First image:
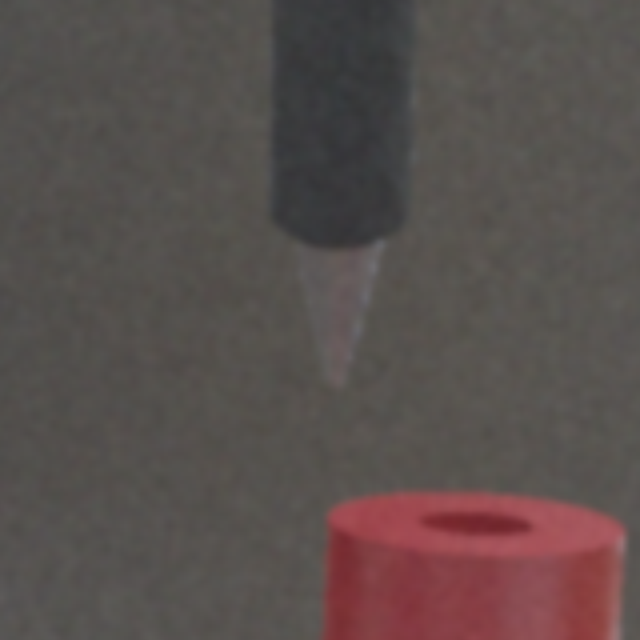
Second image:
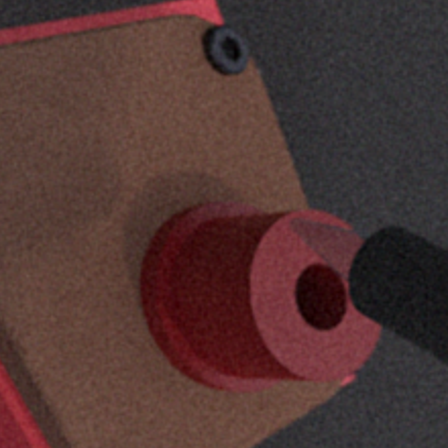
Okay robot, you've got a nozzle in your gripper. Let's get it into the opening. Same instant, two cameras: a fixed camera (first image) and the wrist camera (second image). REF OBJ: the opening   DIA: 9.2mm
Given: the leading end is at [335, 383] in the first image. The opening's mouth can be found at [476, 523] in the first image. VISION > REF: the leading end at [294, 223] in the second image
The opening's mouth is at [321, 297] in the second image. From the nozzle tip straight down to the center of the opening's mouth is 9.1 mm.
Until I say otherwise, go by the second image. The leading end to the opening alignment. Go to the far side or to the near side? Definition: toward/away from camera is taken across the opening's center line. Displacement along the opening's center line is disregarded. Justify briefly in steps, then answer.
The second image: leading end at [294, 223], opening at [321, 297]
The first image: leading end at [335, 383], opening at [476, 523]
Let g be the gap along the axis, d the offset away from the second image's camera, and s the offset downward in the second image
s ≈ -9.2 mm
In the second image it looks -2.3 mm out along the axis: 0.67 g + 0.74 d + 0.04 s = -2.3
In the first image it looks 10.5 mm out along the axis: 0.98 g + 0.02 d - 0.2 s = 10.5
Solving: g = 9.1 mm, d = -10.8 mm
Answer: Far side
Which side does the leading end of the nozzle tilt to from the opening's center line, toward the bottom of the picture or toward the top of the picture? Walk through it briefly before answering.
Leading end at [294, 223]
20 mm back along its center line: [410, 286]
If it were straight, that would be at [419, 214]
The difference has a component of 71.1 px toward the bottom of the picture
At about 9.34 px/mm, that's 71.1 / 9.34 = 7.6 mm
Its back end leans asin(7.6 / 20) = 22° that way, so its leading end points toward the top of the picture
Answer: Up
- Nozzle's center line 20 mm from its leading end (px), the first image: [340, 165]
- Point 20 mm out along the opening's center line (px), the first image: [490, 270]
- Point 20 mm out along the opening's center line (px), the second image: [432, 295]
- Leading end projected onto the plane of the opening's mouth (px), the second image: [244, 227]
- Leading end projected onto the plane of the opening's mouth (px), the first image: [329, 494]
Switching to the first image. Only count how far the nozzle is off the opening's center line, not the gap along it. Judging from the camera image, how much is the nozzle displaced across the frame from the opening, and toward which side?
11.6 mm toward the left
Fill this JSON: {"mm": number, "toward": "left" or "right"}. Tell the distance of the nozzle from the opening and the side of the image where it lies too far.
{"mm": 11.6, "toward": "left"}
